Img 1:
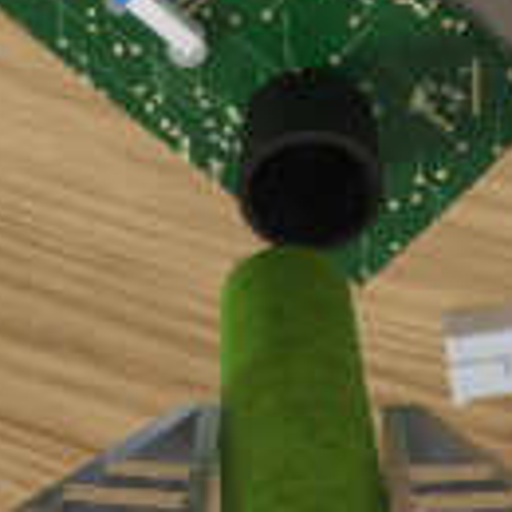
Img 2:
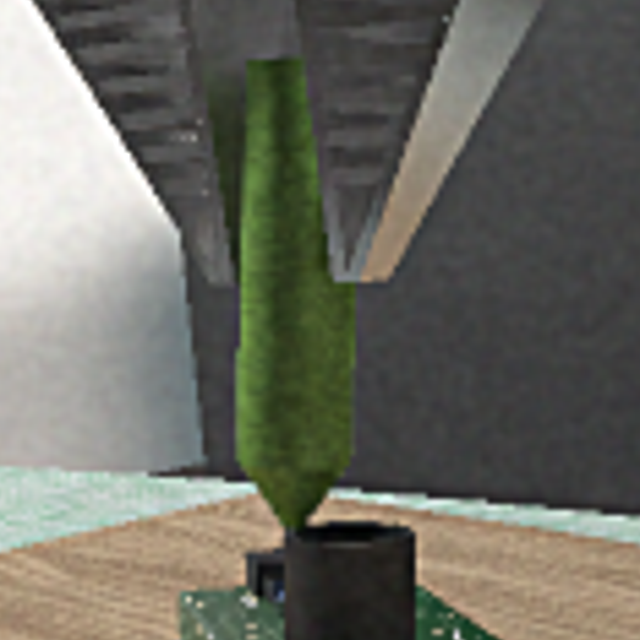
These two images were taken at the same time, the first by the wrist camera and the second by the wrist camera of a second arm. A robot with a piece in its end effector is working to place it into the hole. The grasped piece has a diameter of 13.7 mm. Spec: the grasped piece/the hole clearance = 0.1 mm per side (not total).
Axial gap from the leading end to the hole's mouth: 0.0016 m
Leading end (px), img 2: (292,526)
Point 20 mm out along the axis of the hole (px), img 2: (347,373)
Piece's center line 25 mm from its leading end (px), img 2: (297,323)
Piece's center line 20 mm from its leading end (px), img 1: (291,360)
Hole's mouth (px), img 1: (310,193)
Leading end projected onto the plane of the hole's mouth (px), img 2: (293,539)
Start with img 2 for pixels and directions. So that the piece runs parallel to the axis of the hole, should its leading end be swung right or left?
Right
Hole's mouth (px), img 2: (348,532)
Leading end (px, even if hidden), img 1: (283,258)
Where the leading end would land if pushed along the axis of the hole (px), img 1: (283,250)
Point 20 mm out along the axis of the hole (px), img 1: (314,292)
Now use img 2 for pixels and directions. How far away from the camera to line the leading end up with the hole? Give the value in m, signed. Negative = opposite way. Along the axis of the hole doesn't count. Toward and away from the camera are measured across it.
+0.0046
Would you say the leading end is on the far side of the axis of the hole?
No
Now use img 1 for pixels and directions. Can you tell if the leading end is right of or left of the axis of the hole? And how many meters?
0.0032 m left
